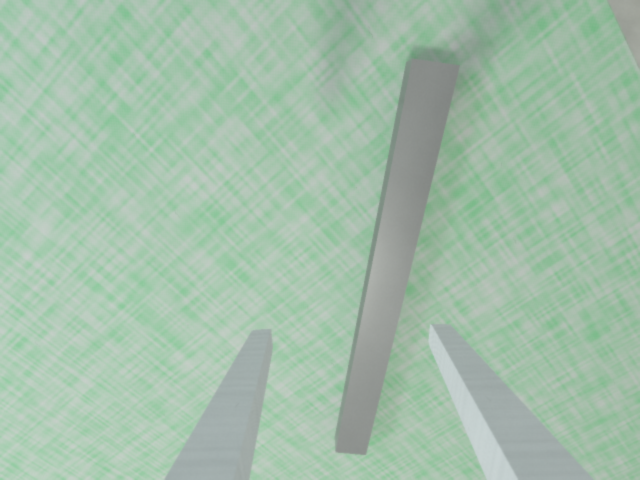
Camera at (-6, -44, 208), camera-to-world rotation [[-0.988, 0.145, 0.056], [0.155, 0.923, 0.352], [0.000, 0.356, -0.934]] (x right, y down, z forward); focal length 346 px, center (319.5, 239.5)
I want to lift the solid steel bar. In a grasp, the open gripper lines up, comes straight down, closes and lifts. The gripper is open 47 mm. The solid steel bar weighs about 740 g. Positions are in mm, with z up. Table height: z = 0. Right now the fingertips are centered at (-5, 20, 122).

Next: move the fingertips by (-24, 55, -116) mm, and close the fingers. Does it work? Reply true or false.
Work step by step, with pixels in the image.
Open fingertips: (347, 292) and (418, 290)
Their height above the table: 5 mm
Way in: clear.
The fingers overlap it by 9 mm from their tips.
Width at the pads: 25 mm
Once gripped, the pads press on it about 10° from head-on.
Weight: about 740 g
Center of mass: (382, 295), 2 mm horizontally from the middle of where it's gripped
The pads can hold that.
Answer: true

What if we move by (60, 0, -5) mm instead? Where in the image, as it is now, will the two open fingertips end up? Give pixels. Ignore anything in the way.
(90, 352) and (235, 348)

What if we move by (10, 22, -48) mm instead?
(274, 314) and (378, 311)

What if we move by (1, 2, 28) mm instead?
(254, 418) and (461, 413)

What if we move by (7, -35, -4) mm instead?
(223, 226) and (395, 220)

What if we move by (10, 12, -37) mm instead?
(266, 308) and (379, 304)

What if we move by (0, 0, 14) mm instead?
(265, 369) and (444, 364)

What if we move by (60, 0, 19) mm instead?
(35, 412) and (216, 408)
